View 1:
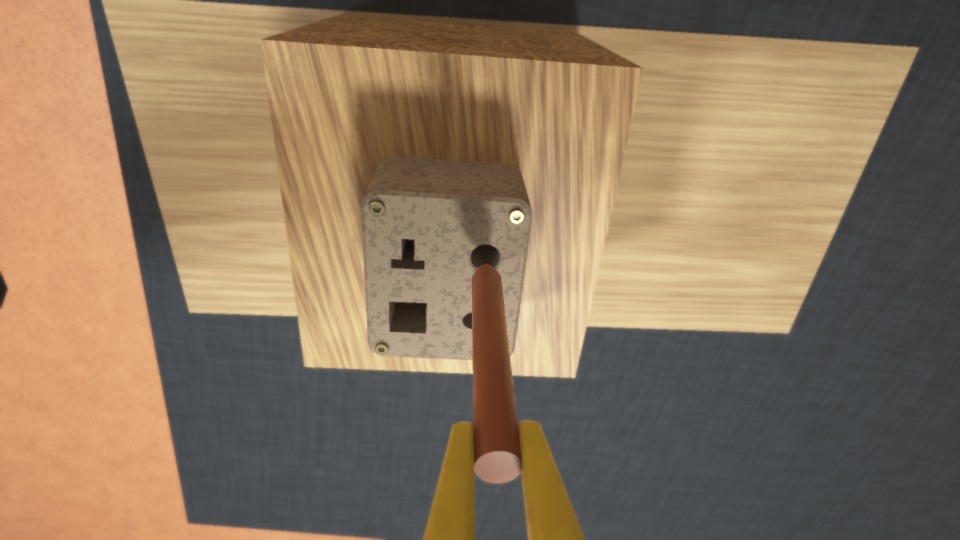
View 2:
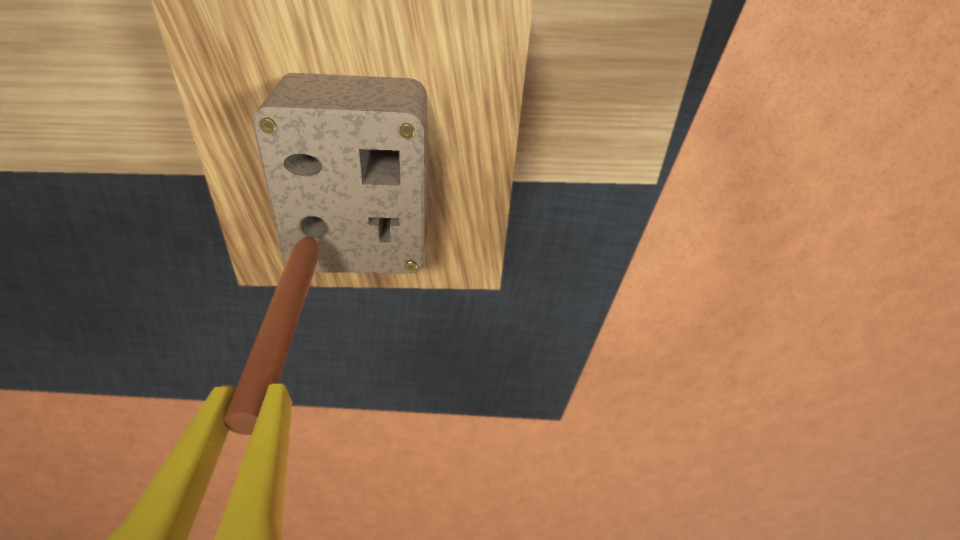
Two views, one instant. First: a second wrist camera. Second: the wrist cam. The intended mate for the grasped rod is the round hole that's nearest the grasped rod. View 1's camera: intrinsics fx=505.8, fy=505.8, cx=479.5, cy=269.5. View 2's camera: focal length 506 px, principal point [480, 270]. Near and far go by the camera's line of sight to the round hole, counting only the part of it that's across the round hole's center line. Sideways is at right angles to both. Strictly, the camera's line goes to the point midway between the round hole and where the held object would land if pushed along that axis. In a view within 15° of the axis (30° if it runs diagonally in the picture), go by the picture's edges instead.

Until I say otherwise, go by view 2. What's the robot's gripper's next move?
It's lined up and straight, so push it straight in.
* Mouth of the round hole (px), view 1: [485, 258]
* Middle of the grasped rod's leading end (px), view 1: [485, 271]
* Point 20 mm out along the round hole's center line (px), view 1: [487, 290]
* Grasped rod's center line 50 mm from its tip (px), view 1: [492, 376]
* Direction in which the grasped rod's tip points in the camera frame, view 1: [-0.02, -0.50, 0.86]
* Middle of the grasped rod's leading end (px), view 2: [309, 242]
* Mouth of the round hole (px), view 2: [313, 228]
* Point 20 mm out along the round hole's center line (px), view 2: [301, 261]
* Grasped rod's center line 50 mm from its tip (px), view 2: [272, 345]
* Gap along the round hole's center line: 9 mm
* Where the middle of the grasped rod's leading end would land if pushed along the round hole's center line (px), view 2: [314, 228]
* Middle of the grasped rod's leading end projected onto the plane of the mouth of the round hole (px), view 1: [485, 258]
